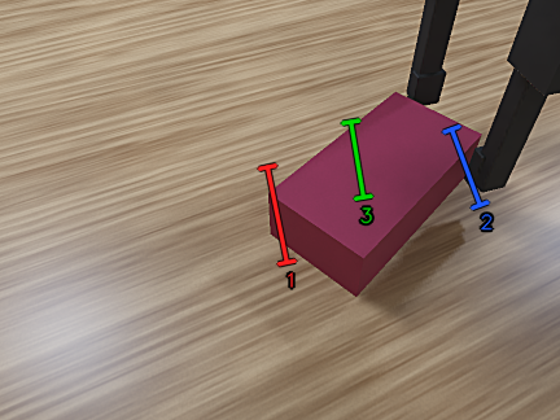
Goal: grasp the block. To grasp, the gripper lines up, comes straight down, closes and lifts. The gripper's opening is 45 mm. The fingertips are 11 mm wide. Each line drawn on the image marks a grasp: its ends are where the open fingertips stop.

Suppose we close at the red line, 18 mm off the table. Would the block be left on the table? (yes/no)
yes
